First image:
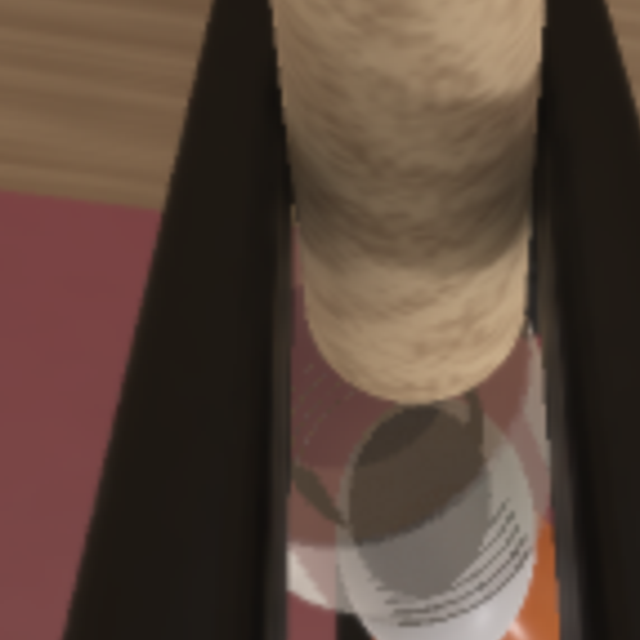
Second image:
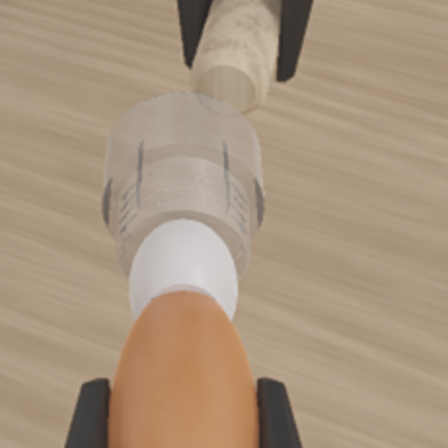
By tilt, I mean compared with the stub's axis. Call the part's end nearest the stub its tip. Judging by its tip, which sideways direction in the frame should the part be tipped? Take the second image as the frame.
Right
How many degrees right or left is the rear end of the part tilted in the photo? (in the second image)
10° right.
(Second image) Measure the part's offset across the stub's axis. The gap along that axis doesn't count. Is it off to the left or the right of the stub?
left
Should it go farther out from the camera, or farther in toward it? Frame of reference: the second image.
Farther in toward the camera, 3.1 mm.
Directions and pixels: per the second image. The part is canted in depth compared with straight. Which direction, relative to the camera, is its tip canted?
Away from the camera
